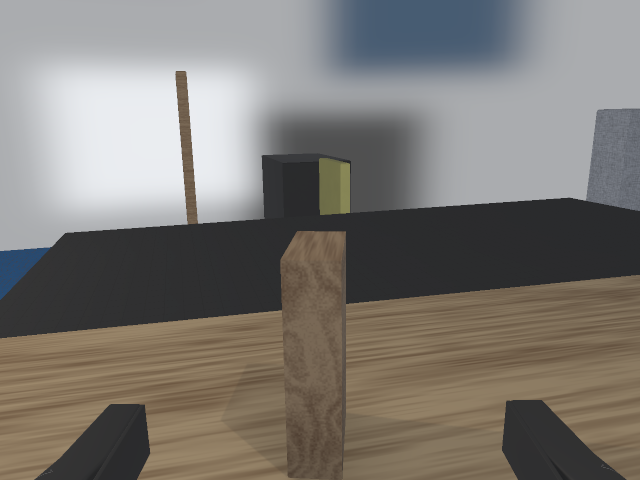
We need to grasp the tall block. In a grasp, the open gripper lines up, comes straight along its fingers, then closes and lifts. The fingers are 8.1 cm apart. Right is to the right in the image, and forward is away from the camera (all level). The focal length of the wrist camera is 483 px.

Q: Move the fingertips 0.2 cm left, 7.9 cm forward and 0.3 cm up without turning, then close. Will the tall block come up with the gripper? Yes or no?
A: No
